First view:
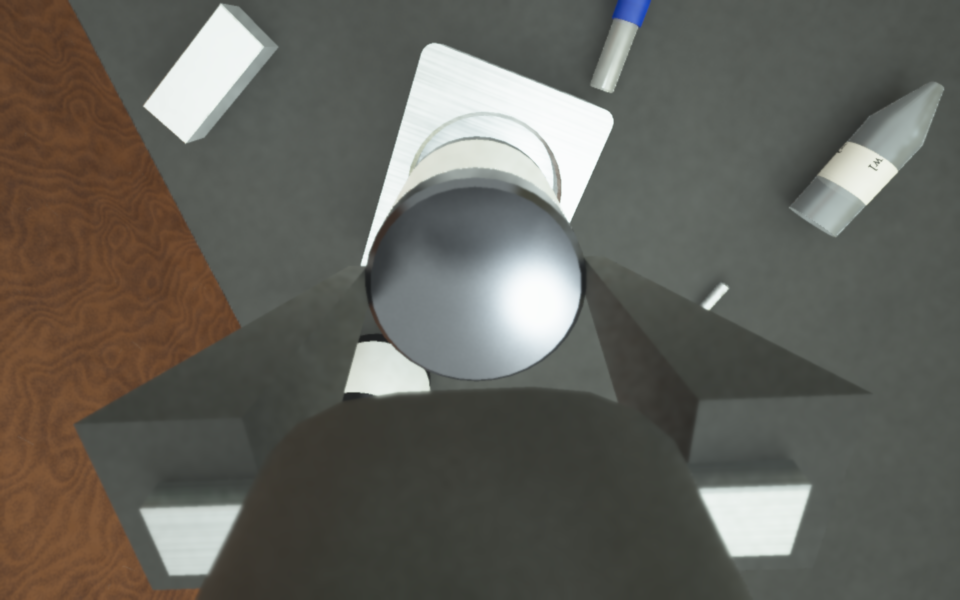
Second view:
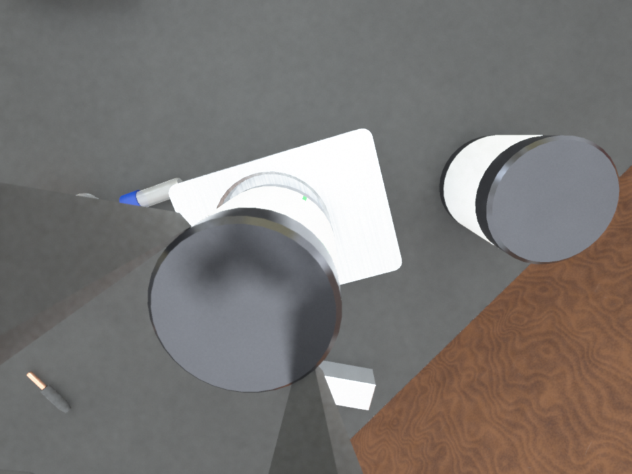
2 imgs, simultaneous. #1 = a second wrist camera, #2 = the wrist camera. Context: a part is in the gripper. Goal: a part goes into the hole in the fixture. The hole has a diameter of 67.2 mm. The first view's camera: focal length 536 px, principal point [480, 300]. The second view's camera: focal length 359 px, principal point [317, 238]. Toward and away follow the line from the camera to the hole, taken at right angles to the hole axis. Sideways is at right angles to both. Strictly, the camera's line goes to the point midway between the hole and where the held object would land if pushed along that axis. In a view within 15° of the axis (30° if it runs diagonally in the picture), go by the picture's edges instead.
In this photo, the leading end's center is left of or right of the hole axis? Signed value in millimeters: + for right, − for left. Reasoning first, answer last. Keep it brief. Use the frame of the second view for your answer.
Leading end at [275, 243], hole at [272, 231]
Gap along the axis ≈ 22.9 mm
Pushed straight in, it lands at [280, 232]
Its miss has a component of 7.4 px right
Scale that way ≈ 1.68 px/mm
Offset = 7.4 / 1.68 = 4.4 mm
Answer: 4.4
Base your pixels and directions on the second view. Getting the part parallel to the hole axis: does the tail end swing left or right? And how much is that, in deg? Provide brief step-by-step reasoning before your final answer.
Leading end at [275, 243]
50 mm back along its center line: [259, 279]
If it were straight, that would be at [259, 279]
The difference has a component of 0.0 px right
At about 2.49 px/mm, that's 0.0 / 2.49 = 0.0 mm
Its tail end leans asin(0.0 / 50) = 0° that way
Answer: 0°
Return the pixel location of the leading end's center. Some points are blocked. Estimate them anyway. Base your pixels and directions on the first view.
[477, 214]
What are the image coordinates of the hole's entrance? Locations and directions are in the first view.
[484, 193]
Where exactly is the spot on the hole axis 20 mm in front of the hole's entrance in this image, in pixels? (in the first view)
[484, 204]
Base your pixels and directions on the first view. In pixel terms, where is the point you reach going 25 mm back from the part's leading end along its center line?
[476, 232]
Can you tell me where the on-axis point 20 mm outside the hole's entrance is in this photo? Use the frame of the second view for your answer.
[267, 240]
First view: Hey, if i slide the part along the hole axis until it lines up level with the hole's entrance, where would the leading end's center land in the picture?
[477, 200]
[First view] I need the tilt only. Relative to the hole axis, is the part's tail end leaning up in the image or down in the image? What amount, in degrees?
0°
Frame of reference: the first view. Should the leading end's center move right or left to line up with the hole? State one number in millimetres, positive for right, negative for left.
3.3
